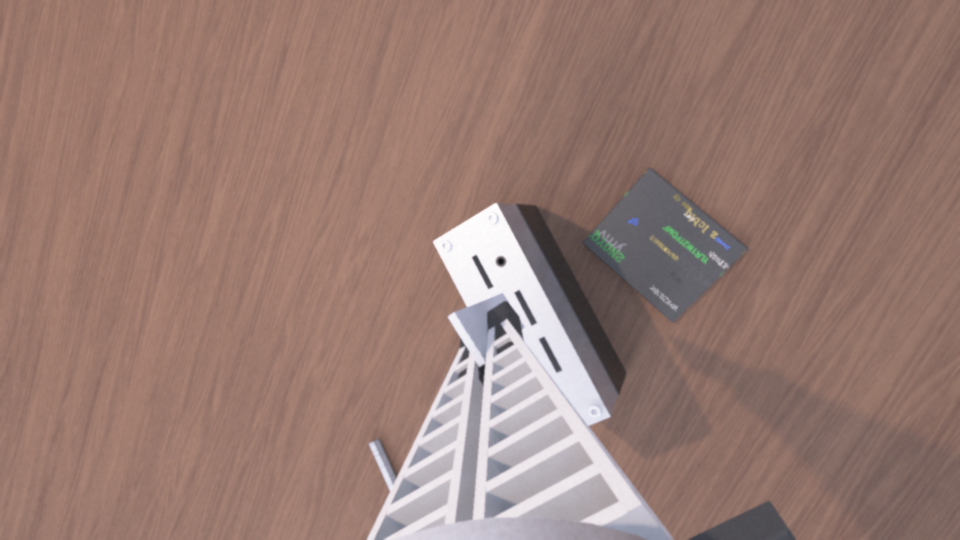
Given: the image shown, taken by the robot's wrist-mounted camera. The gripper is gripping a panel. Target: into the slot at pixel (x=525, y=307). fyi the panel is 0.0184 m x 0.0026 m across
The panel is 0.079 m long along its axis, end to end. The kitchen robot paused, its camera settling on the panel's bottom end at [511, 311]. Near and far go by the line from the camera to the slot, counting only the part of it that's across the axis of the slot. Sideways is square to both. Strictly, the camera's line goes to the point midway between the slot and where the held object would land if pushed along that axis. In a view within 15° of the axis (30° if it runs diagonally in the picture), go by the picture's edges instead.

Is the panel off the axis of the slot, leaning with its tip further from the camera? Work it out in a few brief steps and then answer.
Tip at [511, 311]
50 mm back along its center line: [487, 326]
If it were straight, that would be at [472, 332]
The difference has a component of 15.4 px nearer to the camera
At about 2.55 px/mm, that's 15.4 / 2.55 = 6.0 mm
Its rear end leans asin(6.0 / 50) = 7° that way, so its tip points further from the camera
=> Yes
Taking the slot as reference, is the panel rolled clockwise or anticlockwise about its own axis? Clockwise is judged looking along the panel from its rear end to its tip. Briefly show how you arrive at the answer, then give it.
Across its tip, its midline runs from [500, 293] to [522, 328]
Matched to the slot, that would run from [502, 293] to [521, 329]
So it's rolled about 5° anticlockwise
=> Anticlockwise
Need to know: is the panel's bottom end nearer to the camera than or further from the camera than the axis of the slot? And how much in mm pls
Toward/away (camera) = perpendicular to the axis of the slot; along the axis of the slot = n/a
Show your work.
Tip at [511, 311], slot at [525, 307]
Gap along the axis ≈ 35.0 mm
Pushed straight in, it lands at [531, 300]
Its miss has a component of 8.6 px nearer to the camera
Scale that way ≈ 1.89 px/mm
Offset = 8.6 / 1.89 = 4.6 mm
=> Nearer, 4.6 mm
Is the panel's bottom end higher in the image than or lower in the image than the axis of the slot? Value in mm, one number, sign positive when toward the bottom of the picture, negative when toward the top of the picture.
-1.8
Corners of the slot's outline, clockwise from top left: [513, 292], [519, 289], [537, 323], [531, 326]
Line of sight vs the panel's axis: 12 degrees
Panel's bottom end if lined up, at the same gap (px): [505, 319]
